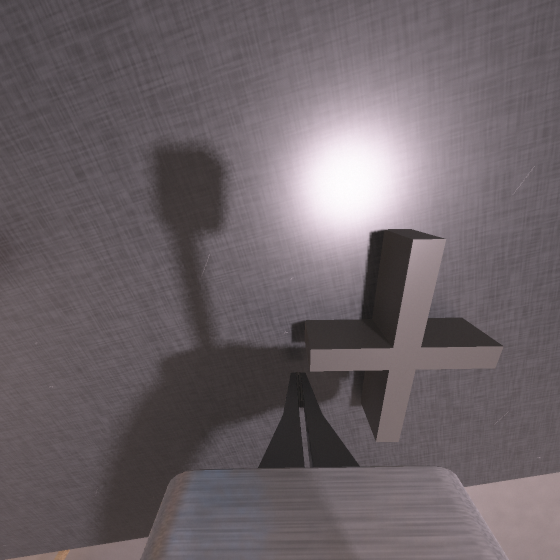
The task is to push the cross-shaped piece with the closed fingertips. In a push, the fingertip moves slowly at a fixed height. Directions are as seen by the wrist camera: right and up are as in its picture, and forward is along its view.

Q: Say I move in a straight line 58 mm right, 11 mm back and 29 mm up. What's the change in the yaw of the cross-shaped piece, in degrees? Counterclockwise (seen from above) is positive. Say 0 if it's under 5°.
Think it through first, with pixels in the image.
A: The push goes from [298, 375] to [388, 338].
In the image, it goes mostly right.
The center of mass is at [392, 342]. Projected to the push's height, it's at [387, 336].
The push's line passes through the center of mass.
Pushing right, through the center of mass, slides it with almost no turn.
Answer: 0
